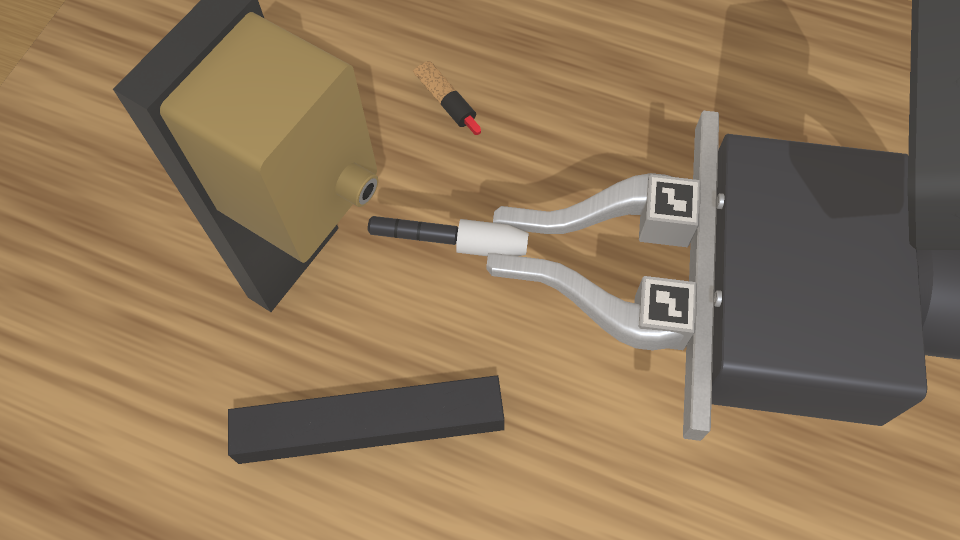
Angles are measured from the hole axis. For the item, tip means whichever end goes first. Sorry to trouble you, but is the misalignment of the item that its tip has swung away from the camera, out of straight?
No
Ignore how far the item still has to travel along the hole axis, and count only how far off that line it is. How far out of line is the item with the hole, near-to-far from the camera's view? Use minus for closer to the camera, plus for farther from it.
-3 mm
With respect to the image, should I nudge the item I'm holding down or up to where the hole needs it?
up
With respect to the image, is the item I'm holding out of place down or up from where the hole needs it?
down
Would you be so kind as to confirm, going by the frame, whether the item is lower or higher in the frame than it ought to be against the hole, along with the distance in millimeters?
Lower, 10 mm
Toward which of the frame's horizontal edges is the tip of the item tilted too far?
Toward the bottom edge
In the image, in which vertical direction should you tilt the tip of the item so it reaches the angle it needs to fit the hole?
Up
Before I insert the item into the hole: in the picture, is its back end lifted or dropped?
Lifted
